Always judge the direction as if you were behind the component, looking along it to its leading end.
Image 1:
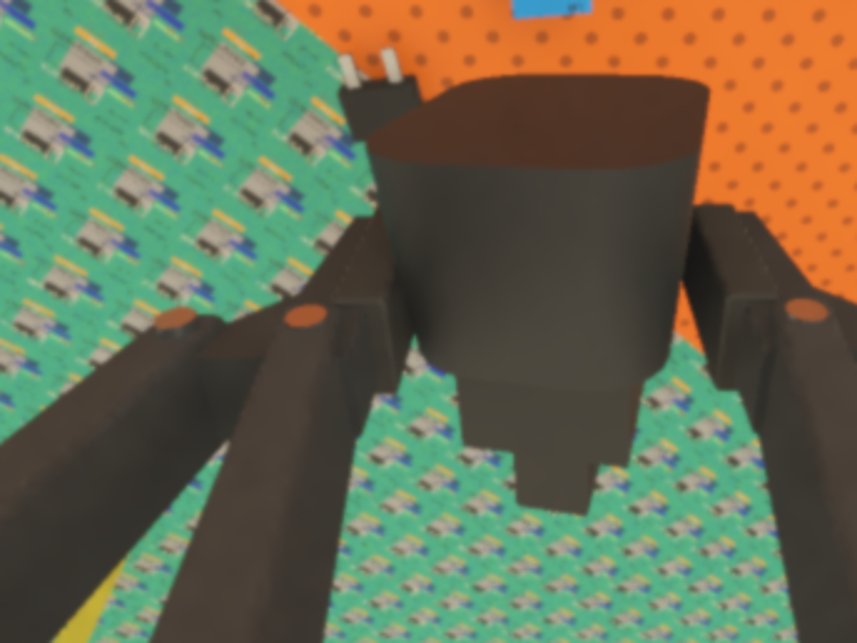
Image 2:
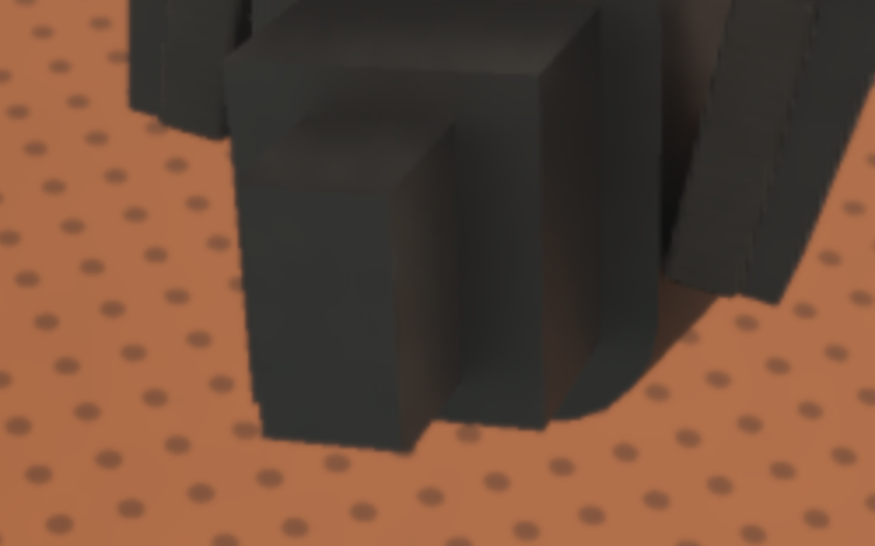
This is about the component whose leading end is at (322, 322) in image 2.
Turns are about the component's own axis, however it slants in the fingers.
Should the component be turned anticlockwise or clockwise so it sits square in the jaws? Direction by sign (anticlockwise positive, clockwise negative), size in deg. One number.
13
